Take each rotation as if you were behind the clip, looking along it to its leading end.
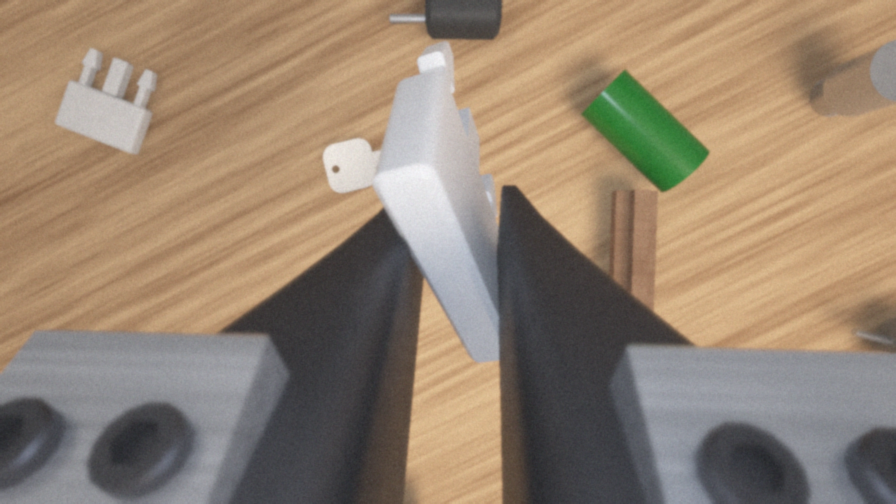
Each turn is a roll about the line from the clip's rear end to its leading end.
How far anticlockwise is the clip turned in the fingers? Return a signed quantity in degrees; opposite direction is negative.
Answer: +16.9
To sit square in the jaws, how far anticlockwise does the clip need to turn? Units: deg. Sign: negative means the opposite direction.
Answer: -16.9
